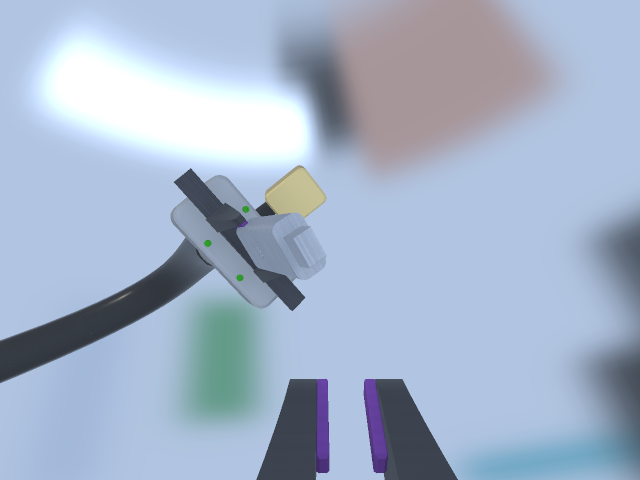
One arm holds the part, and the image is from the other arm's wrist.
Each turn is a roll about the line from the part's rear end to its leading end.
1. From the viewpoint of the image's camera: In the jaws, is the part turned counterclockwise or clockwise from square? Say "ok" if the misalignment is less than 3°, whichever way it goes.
clockwise
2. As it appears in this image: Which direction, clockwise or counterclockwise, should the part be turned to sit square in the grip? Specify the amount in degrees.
counterclockwise, 11°
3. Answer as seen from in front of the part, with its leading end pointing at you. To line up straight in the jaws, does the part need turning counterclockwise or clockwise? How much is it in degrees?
counterclockwise, 11°
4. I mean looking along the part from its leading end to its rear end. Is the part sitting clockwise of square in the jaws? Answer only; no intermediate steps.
yes
